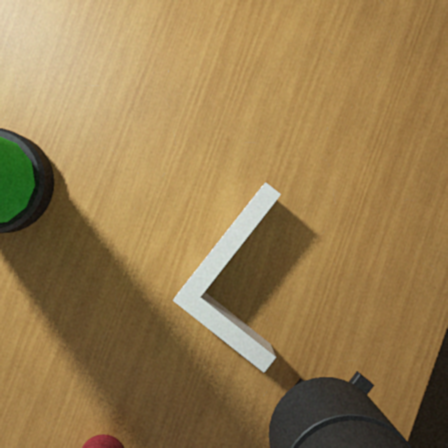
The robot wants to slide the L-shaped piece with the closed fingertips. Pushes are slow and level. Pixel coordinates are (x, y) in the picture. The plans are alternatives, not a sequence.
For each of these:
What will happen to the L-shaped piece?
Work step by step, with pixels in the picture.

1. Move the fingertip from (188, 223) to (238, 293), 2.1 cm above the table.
Center of mass: (228, 278)
The line of the push goes through the center of mass.
That leaves almost no lever to turn it.
Answer: It slides along with almost no turn.

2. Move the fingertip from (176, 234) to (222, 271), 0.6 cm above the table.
Center of mass: (228, 278)
The line of the push goes through the center of mass.
That leaves almost no lever to turn it.
Answer: It slides along with almost no turn.

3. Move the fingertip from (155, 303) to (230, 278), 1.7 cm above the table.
Center of mass: (228, 278)
Looking along the push, its line passes 0.1 cm right of the center of mass.
That leaves almost no lever to turn it.
Answer: It slides along with almost no turn.

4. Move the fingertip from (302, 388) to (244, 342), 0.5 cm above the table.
Center of mass: (228, 278)
Looking along the push, its line passes 3.6 cm left of the center of mass.
Pushing on the left turns it clockwise.
Answer: It slides, and turns clockwise by about 5° (seen from above).

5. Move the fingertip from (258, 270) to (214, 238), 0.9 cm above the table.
Center of mass: (228, 278)
Looking along the push, its line passes 2.0 cm right of the center of mass.
Pushing on the right turns it counterclockwise.
Answer: It slides, and turns counterclockwise by about 10° (seen from above).

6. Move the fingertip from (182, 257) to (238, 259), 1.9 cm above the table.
Center of mass: (228, 278)
Looking along the push, its line passes 1.7 cm left of the center of mass.
Pushing on the left turns it clockwise.
Answer: It slides, and turns clockwise by about 15° (seen from above).

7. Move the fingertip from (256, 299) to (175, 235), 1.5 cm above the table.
Center of mass: (228, 278)
Looking along the push, its line passes 0.1 cm right of the center of mass.
That leaves almost no lever to turn it.
Answer: It slides along with almost no turn.

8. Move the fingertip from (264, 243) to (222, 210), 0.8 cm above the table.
Center of mass: (228, 278)
Looking along the push, its line passes 4.2 cm right of the center of mass.
Pushing on the right turns it counterclockwise.
Answer: It slides, and turns counterclockwise by about 25° (seen from above).
